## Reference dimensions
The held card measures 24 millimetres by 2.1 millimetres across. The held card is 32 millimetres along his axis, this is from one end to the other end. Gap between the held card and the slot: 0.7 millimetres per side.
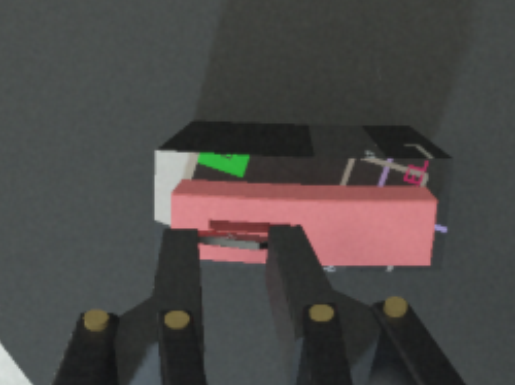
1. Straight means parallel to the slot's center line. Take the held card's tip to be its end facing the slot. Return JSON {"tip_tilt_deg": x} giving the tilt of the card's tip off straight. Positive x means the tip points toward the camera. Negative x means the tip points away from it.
{"tip_tilt_deg": -14.9}
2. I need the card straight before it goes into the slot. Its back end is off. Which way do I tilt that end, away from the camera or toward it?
Away from the camera.
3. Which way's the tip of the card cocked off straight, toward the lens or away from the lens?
Away
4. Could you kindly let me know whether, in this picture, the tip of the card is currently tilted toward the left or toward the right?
The tip is tilted toward the right.
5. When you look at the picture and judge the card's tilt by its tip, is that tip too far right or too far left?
The tip is too far right.
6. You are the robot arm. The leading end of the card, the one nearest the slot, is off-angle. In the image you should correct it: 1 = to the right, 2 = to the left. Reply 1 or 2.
2
